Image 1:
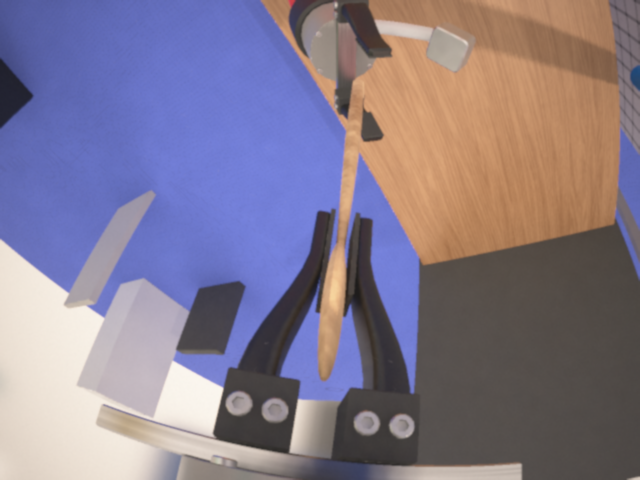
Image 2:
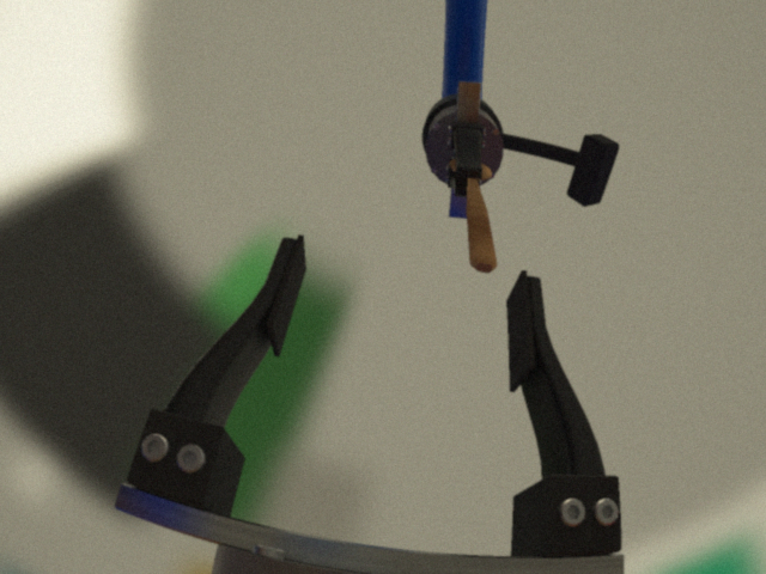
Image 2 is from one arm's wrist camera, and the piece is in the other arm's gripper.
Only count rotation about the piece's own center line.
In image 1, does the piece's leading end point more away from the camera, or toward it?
Away
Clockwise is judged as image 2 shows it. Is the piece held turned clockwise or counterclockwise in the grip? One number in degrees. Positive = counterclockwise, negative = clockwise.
-8
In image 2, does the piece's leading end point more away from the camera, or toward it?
Toward
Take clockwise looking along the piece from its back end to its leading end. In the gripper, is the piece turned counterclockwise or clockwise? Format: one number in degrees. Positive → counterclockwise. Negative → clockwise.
8
